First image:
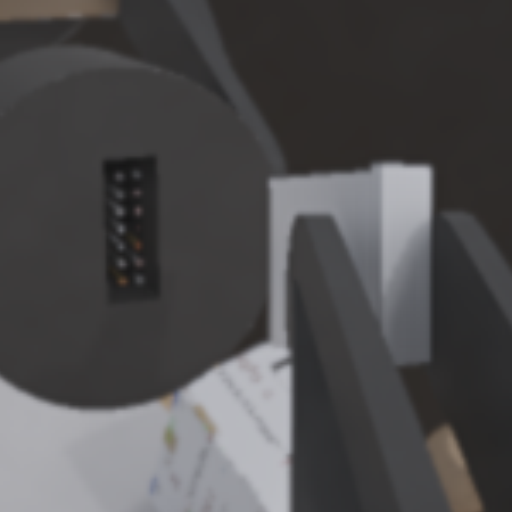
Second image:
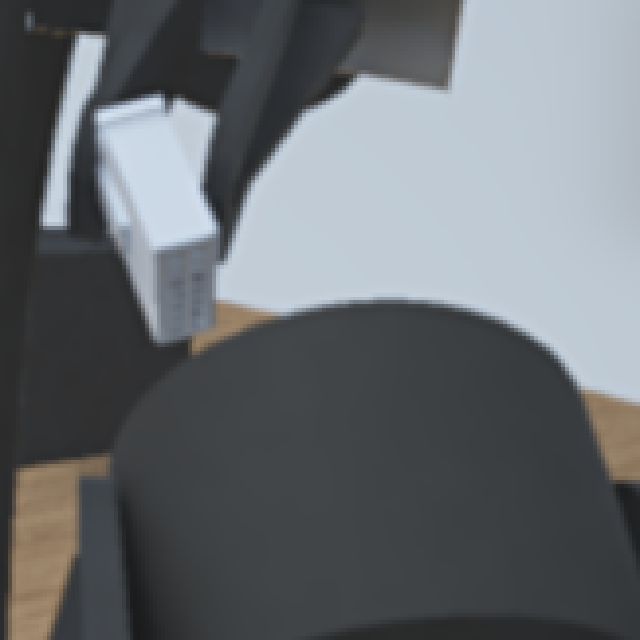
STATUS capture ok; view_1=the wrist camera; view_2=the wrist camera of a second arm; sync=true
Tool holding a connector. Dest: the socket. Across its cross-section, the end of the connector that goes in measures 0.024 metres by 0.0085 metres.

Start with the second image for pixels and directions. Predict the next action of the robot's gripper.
Swing the connector's tail end 13 deg to the right and 17 deg further from the camera, pivoting on its leading end. Roll it 8 deg anticlockwise, as seen from its tail end. Move the connector 0.015 m to the right and 0.004 m further from the camera. Then slide it straight in.
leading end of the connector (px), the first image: [292, 263]
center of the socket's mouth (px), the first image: [132, 231]
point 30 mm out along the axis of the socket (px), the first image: [192, 283]
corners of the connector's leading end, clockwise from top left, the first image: [269, 179], [313, 181], [314, 344], [269, 347]
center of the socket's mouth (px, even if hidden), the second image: [335, 463]
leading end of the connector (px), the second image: [187, 292]
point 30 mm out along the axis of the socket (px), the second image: [303, 291]
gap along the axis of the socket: 0.028 m
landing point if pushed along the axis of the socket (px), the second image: [203, 458]
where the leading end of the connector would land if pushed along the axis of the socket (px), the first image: [222, 217]

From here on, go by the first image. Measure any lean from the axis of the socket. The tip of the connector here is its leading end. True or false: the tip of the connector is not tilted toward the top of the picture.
True
